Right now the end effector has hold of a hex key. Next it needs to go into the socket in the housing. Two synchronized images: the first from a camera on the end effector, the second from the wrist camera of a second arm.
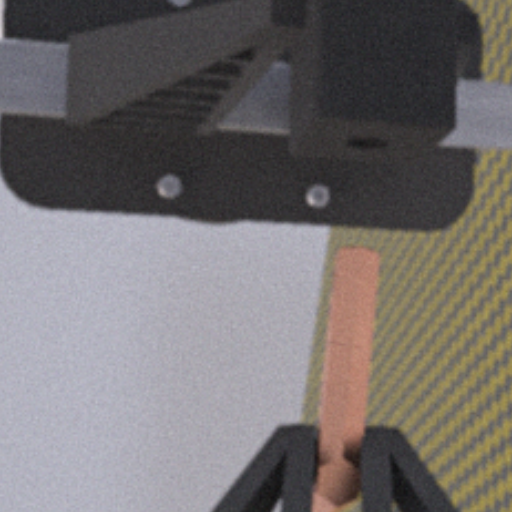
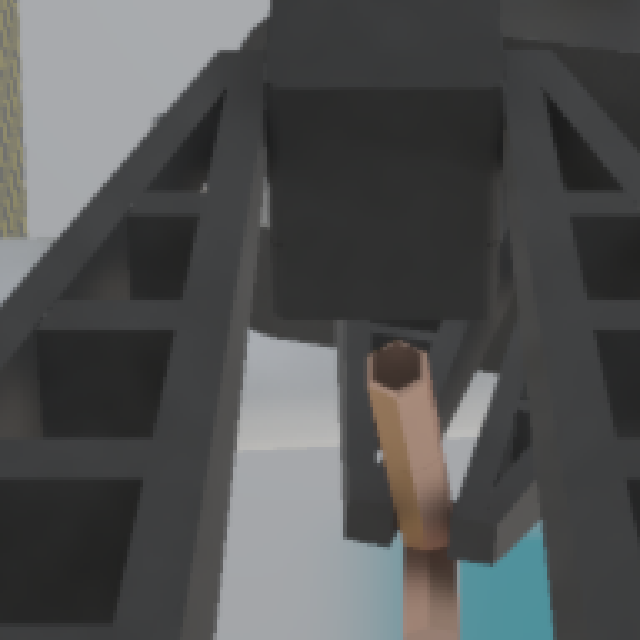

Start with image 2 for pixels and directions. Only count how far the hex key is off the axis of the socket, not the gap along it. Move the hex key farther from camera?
Yes
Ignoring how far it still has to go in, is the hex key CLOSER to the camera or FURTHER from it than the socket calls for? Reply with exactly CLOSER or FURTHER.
CLOSER
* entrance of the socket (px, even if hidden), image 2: (384, 241)
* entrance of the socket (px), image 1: (368, 143)
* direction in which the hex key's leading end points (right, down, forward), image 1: [0.10, -0.94, 0.32]
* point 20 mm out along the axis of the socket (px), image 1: (366, 297)
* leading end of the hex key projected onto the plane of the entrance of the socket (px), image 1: (359, 144)
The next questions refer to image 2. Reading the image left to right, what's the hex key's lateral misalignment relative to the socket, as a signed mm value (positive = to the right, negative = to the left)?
+1 mm
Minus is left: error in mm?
1 mm
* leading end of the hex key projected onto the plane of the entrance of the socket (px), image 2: (396, 247)
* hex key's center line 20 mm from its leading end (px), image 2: (420, 484)
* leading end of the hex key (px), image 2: (396, 366)
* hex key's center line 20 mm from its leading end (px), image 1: (342, 404)
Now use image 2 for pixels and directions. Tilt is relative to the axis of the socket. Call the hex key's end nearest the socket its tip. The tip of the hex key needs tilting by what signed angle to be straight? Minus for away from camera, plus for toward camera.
-10°
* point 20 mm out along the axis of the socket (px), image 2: (384, 406)
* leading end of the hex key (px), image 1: (357, 252)
